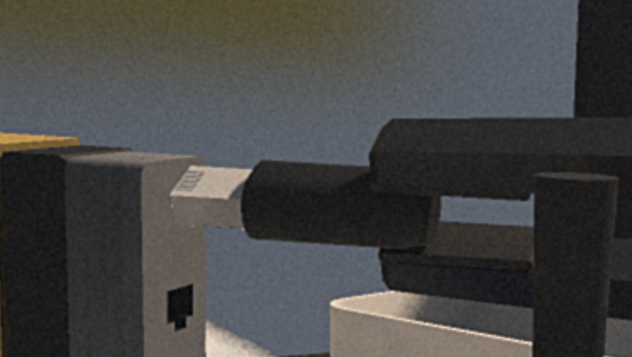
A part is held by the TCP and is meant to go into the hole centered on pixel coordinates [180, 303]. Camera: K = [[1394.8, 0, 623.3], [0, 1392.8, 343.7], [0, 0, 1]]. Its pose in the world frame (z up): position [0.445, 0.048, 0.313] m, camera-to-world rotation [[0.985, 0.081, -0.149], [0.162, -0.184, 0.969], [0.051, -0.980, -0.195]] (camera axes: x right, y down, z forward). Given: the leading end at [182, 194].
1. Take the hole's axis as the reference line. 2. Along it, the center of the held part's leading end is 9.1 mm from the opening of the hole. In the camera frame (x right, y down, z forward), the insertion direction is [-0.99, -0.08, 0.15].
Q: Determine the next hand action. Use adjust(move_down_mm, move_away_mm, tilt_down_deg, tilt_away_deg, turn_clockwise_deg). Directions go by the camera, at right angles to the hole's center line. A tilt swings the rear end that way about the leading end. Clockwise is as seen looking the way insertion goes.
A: adjust(22.4, 20.5, 0, -4, 25)
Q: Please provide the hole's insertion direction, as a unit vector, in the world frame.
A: [-1.00, 0.00, 0.00]
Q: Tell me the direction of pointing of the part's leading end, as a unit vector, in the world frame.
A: [-1.00, -0.06, 0.00]
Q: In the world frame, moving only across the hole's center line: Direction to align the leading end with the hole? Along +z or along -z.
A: -z
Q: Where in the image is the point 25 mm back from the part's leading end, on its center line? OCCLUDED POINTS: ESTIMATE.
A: [305, 202]
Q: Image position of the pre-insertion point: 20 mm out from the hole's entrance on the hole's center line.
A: [268, 310]
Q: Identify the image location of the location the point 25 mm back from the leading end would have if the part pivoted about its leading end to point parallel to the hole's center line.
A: [302, 202]
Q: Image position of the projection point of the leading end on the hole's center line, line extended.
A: [220, 306]
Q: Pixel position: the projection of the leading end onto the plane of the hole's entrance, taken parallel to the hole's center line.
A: [139, 191]
